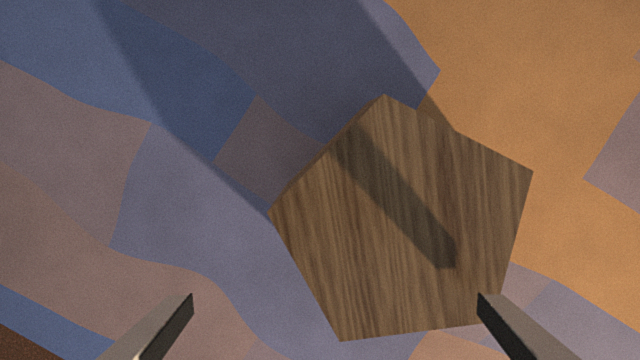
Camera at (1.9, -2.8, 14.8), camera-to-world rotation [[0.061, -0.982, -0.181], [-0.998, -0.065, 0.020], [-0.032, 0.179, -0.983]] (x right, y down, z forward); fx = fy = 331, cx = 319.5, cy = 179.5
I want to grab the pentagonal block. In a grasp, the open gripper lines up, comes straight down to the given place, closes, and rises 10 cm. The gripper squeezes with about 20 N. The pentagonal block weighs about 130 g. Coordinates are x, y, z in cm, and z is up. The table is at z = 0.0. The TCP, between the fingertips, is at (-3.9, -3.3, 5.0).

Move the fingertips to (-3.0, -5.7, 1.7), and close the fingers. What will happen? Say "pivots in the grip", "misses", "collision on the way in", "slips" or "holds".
holds

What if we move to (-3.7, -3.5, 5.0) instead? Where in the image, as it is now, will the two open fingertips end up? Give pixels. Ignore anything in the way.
(199, 297) and (484, 296)

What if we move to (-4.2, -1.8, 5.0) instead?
(148, 306) and (428, 306)

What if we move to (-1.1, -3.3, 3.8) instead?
(206, 209) and (473, 206)
